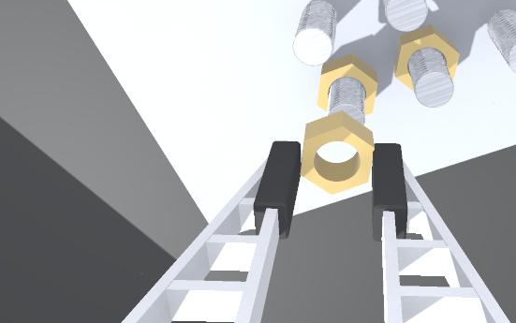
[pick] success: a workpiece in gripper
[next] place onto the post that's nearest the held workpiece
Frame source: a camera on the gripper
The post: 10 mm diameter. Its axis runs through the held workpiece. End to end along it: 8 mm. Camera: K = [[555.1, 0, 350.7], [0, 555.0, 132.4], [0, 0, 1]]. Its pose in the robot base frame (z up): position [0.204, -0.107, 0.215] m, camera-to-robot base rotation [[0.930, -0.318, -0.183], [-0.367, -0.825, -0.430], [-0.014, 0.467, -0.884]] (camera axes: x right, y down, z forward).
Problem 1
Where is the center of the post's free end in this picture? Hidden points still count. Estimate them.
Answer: [345, 121]
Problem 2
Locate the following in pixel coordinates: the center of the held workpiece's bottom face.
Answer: [336, 143]
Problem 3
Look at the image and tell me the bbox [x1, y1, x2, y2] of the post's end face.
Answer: [326, 104, 364, 137]
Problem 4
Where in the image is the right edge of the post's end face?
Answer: [364, 122]
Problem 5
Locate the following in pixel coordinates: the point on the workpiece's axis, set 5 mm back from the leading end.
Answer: [336, 154]
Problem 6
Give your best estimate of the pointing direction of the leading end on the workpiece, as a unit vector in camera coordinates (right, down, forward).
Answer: [-0.03, -0.47, 0.88]
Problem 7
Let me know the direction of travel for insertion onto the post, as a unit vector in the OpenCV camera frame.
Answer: [0.01, -0.47, 0.88]
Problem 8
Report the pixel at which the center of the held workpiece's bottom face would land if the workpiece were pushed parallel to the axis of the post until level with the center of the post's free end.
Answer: [337, 128]
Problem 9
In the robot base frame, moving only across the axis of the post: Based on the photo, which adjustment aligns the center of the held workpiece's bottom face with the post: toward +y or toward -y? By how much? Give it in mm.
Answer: +y, 1.3 mm
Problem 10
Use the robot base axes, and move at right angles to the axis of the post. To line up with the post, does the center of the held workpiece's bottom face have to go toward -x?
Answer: No
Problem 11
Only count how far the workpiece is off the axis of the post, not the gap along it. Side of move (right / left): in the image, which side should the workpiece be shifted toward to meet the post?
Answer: Right
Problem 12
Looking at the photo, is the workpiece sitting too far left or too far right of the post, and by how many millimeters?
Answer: Too far left, 1.8 mm
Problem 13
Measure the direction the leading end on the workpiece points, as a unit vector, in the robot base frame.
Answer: [-0.04, 0.02, -1.00]
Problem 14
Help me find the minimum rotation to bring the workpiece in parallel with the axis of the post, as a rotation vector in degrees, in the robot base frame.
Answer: [-1, -3, 0]
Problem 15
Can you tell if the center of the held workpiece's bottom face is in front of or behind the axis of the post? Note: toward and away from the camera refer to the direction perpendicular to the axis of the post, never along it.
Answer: Behind
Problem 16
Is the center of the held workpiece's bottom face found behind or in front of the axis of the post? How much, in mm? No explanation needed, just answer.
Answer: Behind, 2.4 mm
